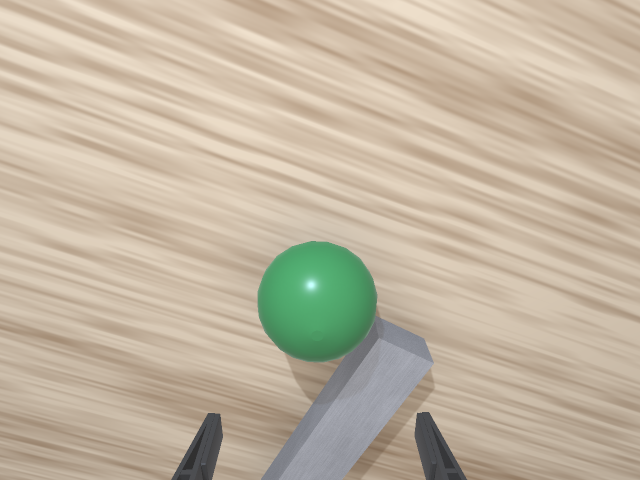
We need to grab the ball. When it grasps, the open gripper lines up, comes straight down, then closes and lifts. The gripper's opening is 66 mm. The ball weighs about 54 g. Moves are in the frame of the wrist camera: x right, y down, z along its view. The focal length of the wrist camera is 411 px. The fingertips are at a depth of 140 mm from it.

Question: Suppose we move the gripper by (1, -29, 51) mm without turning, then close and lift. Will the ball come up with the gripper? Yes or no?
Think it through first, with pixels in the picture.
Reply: Open fingertips: (249, 314) and (390, 313)
Their height above the table: 32 mm
Way in: clear.
The fingers overlap it by 24 mm from their tips.
Width at the pads: 54 mm
Once gripped, the pads press on it about 10° from head-on.
Weight: about 54 g
Center of mass: (317, 300), 5 mm horizontally from the middle of where it's gripped
The pads can hold that.
Answer: Yes

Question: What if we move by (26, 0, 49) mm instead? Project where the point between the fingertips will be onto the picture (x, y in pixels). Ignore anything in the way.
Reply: (375, 376)

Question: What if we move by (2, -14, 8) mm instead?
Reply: (323, 374)
